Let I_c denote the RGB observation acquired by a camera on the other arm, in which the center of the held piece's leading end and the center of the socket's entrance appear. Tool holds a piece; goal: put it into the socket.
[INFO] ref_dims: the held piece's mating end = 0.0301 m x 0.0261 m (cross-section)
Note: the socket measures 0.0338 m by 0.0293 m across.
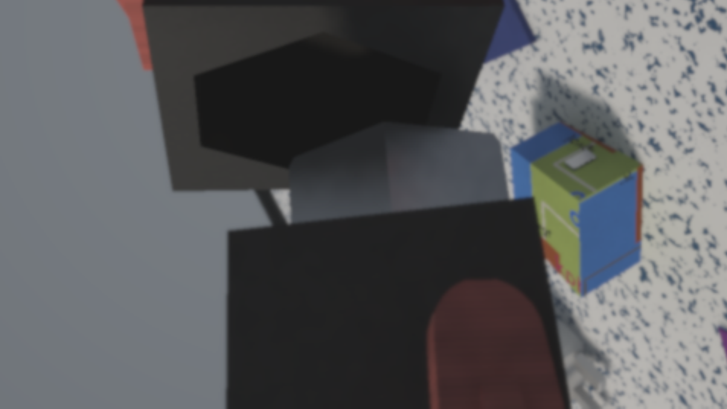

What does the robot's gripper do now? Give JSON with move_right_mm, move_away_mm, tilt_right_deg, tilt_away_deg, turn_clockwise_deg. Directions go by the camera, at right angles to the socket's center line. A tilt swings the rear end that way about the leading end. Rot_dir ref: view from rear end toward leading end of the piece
{"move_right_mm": -10.1, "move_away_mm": -8.7, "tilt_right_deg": 1, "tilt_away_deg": -6, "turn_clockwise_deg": 15}
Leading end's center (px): [399, 166]
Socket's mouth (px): [315, 111]
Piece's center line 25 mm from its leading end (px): [419, 369]
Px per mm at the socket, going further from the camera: 4.2
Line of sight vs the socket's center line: 59 deg
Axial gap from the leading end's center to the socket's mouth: 4.0 mm
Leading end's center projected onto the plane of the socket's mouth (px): [396, 139]
